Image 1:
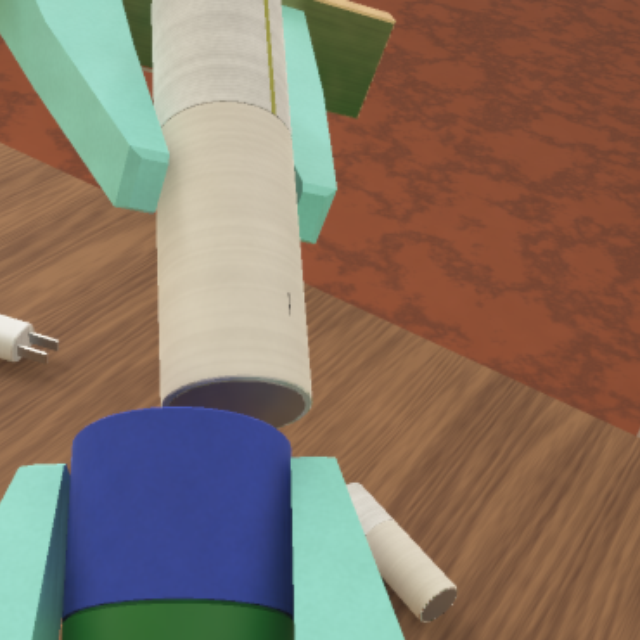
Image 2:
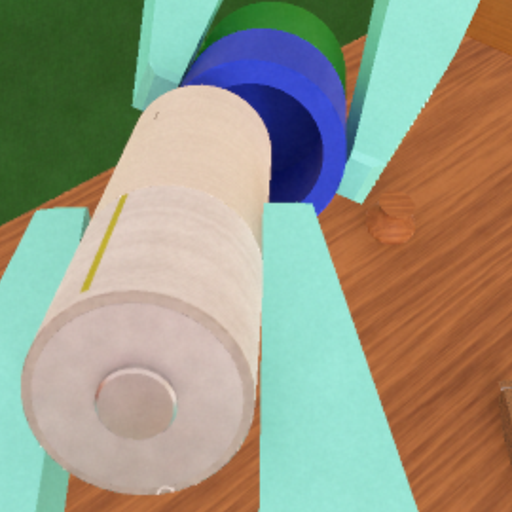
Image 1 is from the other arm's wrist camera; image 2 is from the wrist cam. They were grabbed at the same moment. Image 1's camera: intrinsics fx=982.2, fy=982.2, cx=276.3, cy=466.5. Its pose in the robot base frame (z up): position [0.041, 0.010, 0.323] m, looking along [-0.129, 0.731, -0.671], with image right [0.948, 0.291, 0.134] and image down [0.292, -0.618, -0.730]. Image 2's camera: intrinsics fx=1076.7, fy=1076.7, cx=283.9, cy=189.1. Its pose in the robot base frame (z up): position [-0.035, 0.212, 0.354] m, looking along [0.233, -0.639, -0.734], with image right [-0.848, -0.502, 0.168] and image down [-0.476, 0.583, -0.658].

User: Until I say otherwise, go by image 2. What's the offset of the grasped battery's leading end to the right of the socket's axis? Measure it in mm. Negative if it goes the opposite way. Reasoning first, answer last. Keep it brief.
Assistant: Leading end at (201, 152), socket at (252, 152)
Gap along the axis ≈ 6.0 mm
Pushed straight in, it lands at (206, 140)
Its miss has a component of 47.6 px to the left
Scale that way ≈ 6.45 px/mm
Offset = 47.6 / 6.45 = 7.4 mm
Final answer: -7.4
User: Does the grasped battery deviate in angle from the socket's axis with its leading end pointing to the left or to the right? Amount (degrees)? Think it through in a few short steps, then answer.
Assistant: Leading end at (201, 152)
50 mm back along its center line: (163, 299)
If it were straight, that would be at (142, 298)
The difference has a component of 19.8 px to the right
At about 9.43 px/mm, that's 19.8 / 9.43 = 2.1 mm
Its back end leans asin(2.1 / 50) = 2° that way, so its leading end points to the left
Final answer: 2° left
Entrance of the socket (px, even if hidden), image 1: (182, 448)
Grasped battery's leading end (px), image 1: (237, 409)
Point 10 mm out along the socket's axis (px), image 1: (183, 381)
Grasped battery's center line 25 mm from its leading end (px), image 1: (229, 251)
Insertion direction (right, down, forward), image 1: [0.02, 0.94, -0.34]
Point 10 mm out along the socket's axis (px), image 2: (246, 174)
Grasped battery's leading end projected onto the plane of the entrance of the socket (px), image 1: (237, 450)
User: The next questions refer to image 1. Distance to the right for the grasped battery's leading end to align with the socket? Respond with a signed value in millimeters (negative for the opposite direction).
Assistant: -7.4
